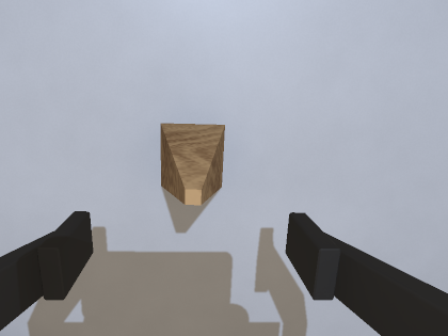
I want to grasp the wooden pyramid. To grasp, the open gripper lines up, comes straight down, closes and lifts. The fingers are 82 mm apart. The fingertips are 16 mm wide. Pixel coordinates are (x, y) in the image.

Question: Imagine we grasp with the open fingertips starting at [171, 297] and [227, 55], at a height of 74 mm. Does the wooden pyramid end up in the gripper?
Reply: Yes
